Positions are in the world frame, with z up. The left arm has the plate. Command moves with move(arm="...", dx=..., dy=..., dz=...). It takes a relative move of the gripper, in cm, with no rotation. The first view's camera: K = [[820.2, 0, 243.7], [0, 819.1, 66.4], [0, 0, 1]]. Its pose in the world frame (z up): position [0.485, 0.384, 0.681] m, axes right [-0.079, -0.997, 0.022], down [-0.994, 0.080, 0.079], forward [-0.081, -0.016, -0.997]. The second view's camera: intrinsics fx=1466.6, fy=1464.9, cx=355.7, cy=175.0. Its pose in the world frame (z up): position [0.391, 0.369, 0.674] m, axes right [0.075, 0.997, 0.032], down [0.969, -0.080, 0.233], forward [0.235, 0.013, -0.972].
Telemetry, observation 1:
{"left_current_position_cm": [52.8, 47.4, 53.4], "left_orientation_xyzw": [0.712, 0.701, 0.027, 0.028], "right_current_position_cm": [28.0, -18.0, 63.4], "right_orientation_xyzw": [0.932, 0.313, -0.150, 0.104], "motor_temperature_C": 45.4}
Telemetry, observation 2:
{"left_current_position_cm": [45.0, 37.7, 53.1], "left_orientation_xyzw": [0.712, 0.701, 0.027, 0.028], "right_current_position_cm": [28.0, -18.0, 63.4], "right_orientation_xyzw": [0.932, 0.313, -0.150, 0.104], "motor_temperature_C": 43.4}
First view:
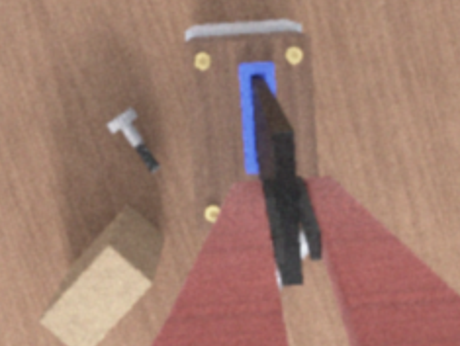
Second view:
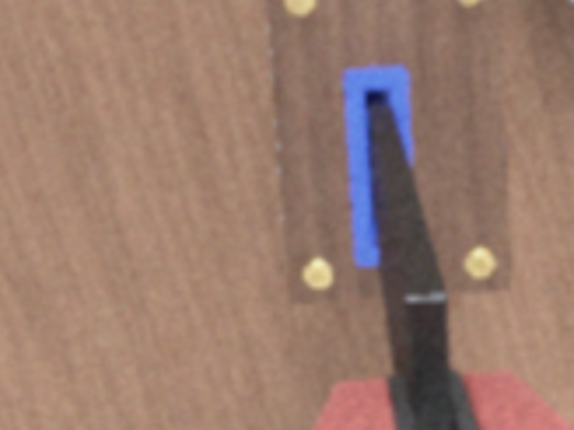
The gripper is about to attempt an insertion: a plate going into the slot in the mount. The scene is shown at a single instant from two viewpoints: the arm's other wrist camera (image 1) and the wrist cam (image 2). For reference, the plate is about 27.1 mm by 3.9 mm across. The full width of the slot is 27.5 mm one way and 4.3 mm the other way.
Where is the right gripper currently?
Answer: [28.0, -18.0, 63.4]

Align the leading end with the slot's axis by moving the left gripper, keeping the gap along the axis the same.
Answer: move(arm="left", dx=0.0, dy=0.0, dz=0.0)

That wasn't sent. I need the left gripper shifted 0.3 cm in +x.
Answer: move(arm="left", dx=0.3, dy=0.0, dz=0.0)
